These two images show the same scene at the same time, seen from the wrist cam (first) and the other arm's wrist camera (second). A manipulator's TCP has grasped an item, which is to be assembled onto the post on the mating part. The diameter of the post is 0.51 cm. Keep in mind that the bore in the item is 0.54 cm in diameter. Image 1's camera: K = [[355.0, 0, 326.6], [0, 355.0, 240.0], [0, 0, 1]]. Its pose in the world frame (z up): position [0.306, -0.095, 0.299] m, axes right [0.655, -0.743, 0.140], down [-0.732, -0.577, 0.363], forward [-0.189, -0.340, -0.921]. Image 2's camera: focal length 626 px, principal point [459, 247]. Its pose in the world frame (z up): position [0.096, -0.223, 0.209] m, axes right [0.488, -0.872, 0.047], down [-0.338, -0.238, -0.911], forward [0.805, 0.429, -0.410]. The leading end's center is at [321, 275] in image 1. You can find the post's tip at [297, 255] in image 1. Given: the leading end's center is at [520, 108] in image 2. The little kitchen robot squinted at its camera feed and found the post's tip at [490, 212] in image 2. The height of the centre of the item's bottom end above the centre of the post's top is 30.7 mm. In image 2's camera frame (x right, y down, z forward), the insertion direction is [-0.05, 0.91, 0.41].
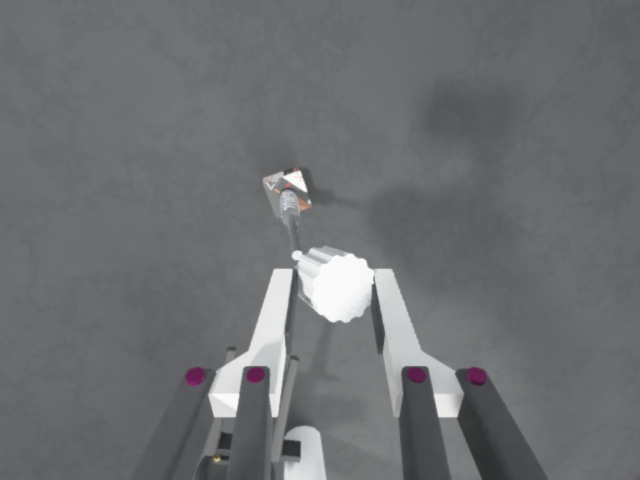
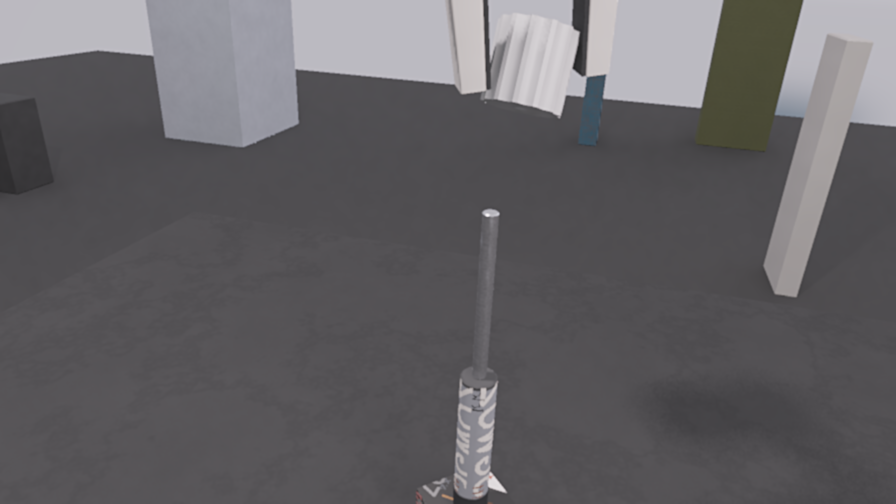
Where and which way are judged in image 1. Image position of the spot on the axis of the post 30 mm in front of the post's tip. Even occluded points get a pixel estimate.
[301, 285]
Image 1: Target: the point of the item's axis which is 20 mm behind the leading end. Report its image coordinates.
[340, 286]
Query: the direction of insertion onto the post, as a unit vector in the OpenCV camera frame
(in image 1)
[-0.14, -0.36, 0.92]
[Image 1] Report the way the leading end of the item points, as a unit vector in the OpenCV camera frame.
[-0.36, -0.10, 0.93]
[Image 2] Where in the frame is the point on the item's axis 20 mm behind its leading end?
[536, 40]
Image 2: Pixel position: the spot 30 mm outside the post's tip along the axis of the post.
[497, 114]
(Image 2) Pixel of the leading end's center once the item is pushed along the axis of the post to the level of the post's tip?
[511, 206]
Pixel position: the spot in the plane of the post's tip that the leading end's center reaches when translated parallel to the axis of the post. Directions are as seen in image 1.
[313, 246]
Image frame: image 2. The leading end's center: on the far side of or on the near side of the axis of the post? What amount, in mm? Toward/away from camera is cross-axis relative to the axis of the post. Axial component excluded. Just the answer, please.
Far side, 6 mm
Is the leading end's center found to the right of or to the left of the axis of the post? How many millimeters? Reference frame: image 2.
Right, 6 mm
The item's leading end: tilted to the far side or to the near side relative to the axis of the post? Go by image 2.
Near side
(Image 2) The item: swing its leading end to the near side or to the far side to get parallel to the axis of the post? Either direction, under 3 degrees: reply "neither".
Far side
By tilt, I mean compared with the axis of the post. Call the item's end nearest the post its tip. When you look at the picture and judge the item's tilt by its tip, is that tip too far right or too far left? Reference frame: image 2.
The tip is too far left.
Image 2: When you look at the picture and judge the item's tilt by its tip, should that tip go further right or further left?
The tip should go further right.
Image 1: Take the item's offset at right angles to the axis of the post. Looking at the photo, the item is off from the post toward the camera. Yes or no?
Yes
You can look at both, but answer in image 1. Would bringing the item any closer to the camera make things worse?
Yes
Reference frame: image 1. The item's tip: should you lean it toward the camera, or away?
toward
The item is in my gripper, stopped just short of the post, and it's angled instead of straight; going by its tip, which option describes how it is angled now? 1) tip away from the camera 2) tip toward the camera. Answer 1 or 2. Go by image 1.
1
